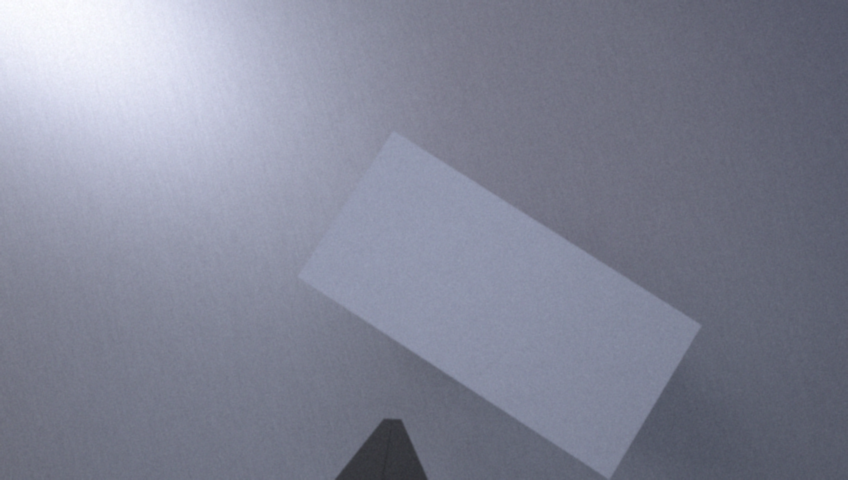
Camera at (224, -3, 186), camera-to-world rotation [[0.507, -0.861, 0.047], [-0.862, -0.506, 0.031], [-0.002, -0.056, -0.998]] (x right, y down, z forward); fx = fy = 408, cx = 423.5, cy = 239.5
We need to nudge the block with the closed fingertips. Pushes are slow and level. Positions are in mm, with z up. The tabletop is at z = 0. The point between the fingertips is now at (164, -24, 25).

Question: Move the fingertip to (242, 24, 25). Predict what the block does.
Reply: It slides, and turns clockwise by about 35° (seen from above).

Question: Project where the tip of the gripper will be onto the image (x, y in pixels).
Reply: (388, 190)
